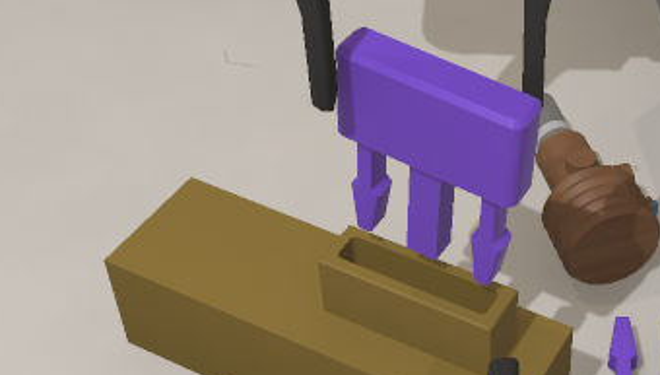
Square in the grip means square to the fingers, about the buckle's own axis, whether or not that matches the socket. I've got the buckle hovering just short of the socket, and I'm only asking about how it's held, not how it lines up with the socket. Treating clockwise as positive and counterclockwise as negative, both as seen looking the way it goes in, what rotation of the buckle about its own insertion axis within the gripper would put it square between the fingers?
-28°

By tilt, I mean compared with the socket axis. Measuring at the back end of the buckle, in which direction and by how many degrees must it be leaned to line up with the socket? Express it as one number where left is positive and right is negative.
+4°

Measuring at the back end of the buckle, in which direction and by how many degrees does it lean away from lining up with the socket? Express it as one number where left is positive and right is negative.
-4°

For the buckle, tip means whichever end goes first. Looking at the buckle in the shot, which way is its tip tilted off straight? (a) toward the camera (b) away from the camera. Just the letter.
b

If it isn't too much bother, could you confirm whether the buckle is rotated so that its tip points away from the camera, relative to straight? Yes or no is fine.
Yes

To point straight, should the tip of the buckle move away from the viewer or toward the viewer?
toward

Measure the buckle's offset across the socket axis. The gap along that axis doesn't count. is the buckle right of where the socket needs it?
yes

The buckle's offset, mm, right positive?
2.2 mm

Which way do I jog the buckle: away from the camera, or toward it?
toward

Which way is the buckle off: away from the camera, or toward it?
away

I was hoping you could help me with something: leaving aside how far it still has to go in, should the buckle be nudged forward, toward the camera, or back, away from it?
forward
